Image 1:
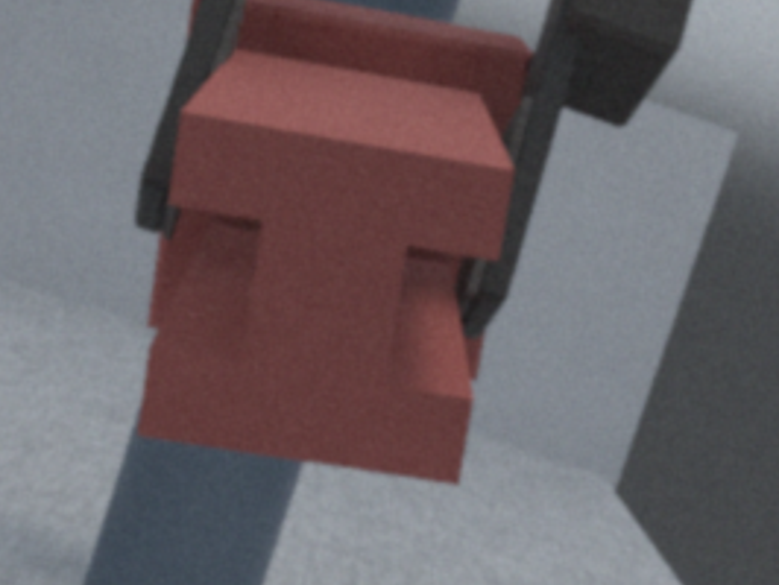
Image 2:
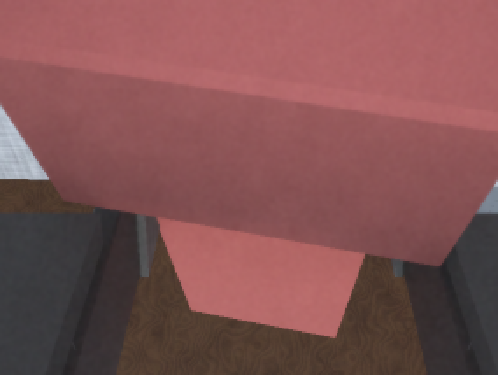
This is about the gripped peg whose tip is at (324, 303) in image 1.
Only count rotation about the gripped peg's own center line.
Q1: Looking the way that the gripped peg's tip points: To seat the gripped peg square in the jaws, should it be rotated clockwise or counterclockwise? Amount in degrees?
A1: Counterclockwise, 9°

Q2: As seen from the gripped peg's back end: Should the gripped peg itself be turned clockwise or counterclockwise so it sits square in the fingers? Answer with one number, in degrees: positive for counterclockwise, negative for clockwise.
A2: +9
